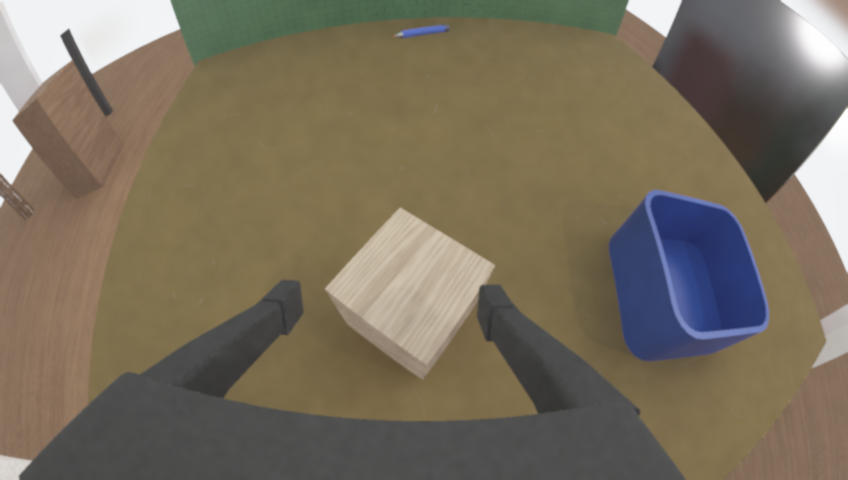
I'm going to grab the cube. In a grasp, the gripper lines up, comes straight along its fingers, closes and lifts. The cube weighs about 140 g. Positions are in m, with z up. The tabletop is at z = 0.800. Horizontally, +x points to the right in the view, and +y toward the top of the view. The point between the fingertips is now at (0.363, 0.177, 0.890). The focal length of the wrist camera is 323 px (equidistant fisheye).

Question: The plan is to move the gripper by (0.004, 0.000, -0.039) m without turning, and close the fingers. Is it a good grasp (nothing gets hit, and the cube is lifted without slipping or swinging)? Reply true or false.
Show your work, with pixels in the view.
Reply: Open fingertips: (333, 325) and (471, 327)
Their height above the table: 0.051 m
Way in: clear.
The fingers overlap it by 0.021 m from their tips.
They meet a corner or a slope.
That's too steep for friction to hold.
Answer: false

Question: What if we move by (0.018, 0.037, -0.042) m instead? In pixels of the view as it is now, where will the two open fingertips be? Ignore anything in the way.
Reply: (365, 264) and (490, 266)

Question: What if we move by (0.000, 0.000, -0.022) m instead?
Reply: (316, 314) and (468, 318)

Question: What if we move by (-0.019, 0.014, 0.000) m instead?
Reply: (267, 264) and (428, 268)

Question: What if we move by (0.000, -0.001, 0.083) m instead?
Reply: (191, 147) and (556, 143)
